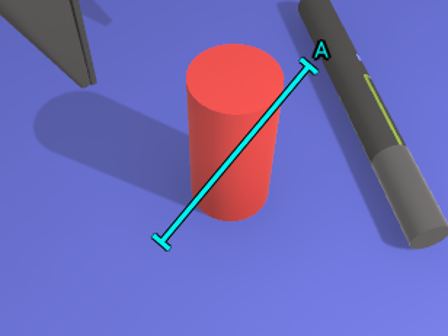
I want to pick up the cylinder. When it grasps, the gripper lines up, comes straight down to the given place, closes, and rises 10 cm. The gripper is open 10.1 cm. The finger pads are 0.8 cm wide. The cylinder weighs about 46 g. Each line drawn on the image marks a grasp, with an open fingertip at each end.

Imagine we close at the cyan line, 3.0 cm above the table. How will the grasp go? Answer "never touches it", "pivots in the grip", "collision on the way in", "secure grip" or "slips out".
secure grip
